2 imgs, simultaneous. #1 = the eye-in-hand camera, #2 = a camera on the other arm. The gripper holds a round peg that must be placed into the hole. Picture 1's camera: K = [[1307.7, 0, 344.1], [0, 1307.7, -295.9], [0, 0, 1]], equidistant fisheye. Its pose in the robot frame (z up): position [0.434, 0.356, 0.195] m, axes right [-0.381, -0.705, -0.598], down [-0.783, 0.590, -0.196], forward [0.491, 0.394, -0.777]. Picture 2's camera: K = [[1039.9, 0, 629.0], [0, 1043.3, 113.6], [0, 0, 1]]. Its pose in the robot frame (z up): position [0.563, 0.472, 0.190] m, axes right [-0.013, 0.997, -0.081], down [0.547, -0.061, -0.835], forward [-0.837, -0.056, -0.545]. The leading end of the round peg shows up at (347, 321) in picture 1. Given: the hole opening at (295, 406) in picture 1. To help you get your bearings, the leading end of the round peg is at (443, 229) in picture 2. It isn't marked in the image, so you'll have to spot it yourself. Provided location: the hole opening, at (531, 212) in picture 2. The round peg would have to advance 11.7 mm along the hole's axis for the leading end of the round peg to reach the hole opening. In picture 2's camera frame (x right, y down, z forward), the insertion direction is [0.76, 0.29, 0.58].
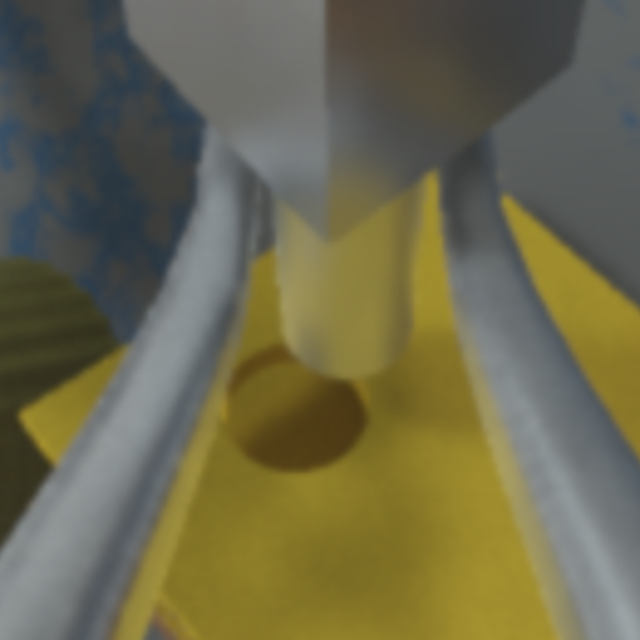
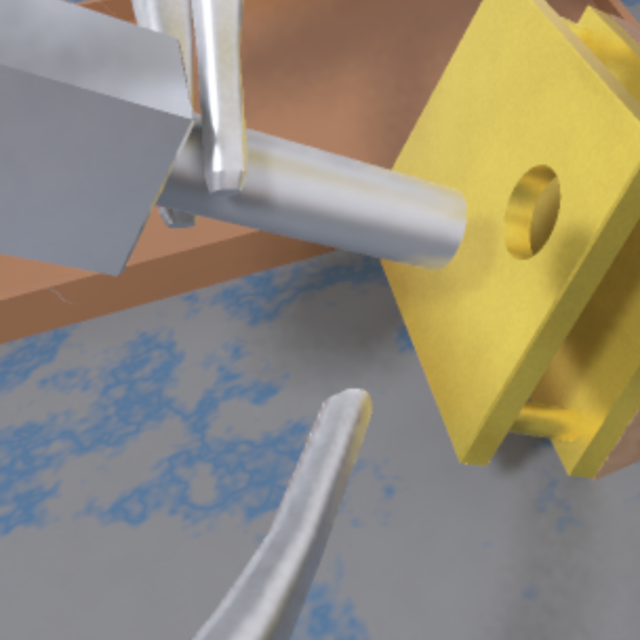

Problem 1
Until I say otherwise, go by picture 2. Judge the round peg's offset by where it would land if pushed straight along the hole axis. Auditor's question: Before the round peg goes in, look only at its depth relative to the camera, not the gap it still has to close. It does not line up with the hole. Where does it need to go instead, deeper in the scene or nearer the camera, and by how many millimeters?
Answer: Nearer the camera, 3.1 mm
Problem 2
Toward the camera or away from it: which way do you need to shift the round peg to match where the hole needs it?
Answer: Toward
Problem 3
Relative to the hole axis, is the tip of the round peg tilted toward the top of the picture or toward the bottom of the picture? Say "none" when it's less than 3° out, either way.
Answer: none
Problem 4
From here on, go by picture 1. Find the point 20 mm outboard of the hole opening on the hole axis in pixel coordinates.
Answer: (288, 321)
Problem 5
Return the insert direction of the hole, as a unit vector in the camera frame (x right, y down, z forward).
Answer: [0.00, 0.80, 0.60]
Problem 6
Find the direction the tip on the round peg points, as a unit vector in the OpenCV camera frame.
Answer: [0.00, 0.80, 0.60]
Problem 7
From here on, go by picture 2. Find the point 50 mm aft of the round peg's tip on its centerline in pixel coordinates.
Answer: (80, 133)
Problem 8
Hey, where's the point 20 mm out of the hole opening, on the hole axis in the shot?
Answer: (415, 178)
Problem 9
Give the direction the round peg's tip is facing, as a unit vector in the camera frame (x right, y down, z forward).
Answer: [0.76, 0.29, 0.58]
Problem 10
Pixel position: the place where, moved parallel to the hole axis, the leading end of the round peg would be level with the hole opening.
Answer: (509, 246)
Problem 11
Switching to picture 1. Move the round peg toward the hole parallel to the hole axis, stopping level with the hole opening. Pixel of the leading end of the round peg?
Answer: (347, 370)
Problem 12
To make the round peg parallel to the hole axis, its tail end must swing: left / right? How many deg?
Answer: 0°
